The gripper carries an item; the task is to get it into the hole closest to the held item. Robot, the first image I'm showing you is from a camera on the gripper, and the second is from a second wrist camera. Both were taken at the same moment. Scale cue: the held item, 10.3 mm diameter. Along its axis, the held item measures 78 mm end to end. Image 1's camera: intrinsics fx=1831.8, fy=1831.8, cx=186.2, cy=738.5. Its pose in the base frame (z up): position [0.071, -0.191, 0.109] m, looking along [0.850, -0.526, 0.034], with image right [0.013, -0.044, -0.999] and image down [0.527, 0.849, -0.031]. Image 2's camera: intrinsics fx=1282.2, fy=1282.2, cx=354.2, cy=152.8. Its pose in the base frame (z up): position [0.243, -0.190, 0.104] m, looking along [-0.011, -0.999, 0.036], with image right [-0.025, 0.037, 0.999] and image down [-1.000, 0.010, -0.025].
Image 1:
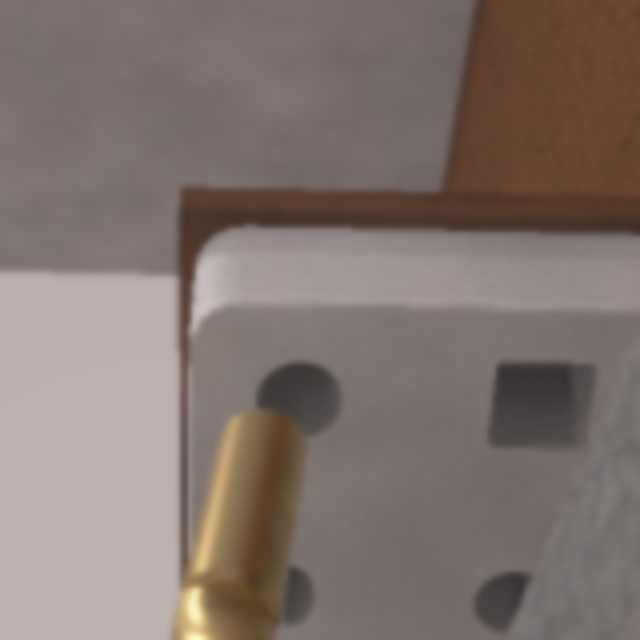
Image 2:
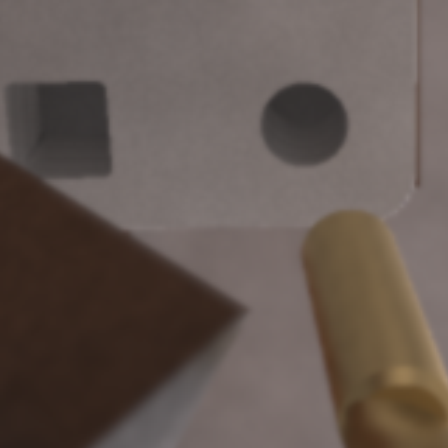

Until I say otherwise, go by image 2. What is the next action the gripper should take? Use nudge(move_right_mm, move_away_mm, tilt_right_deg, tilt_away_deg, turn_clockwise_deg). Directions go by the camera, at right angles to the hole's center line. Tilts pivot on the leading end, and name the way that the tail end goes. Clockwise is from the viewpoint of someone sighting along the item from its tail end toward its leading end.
nudge(-4.1, -7.7, -5, -4, 0)
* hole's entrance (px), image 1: (299,400)
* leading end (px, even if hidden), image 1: (264,445)
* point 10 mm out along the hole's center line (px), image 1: (299,443)
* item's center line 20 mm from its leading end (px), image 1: (244,536)
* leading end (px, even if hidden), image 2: (347,248)
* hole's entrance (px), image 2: (304,125)
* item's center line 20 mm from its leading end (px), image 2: (373,338)
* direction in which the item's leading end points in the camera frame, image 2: [-0.13, -0.36, 0.92]
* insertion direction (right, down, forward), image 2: [-0.04, -0.30, 0.95]
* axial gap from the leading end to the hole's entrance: 2.28 cm
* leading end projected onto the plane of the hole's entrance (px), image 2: (340,181)
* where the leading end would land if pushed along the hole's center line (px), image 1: (266,346)

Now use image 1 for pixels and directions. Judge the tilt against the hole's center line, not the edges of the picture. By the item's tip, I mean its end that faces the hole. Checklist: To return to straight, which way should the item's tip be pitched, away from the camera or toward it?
The tip should be pitched 3.7° toward the camera.

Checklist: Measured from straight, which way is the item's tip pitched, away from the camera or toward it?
The tip is pitched 3.7° away from the camera.
